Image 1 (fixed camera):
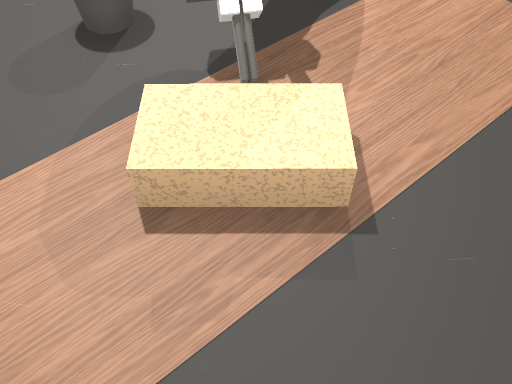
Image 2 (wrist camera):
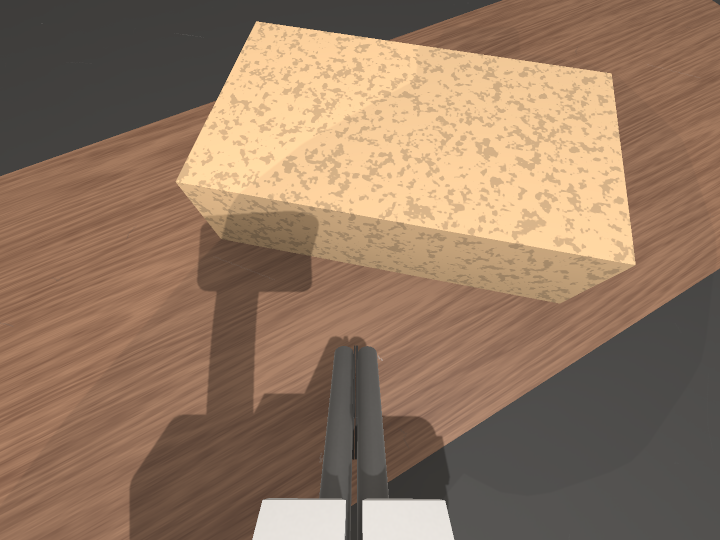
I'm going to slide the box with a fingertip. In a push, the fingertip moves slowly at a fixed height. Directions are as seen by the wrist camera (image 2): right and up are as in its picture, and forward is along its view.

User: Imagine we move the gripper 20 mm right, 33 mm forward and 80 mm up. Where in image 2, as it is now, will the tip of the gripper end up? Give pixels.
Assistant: (397, 180)

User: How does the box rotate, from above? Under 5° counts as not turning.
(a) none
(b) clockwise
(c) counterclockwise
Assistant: a
